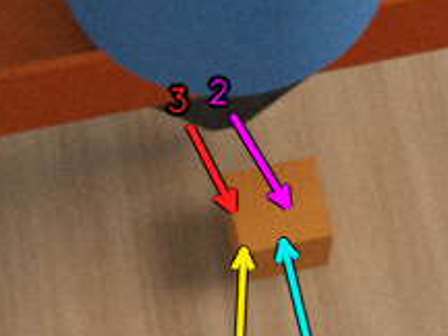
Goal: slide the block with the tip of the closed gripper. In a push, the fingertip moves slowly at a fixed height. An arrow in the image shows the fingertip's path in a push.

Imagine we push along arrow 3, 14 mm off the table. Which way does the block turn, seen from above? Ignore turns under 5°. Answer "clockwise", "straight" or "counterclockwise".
counterclockwise
